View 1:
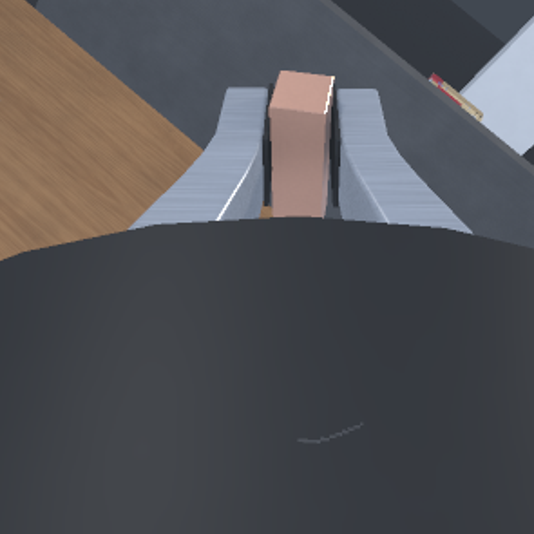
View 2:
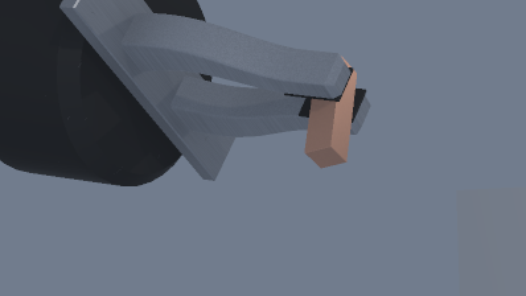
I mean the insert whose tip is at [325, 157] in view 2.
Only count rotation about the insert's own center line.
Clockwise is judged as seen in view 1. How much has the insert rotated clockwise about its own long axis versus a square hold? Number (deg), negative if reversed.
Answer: 10
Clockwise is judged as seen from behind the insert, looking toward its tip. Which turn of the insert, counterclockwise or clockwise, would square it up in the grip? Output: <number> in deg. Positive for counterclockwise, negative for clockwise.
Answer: 10
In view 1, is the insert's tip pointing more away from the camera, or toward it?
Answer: Away
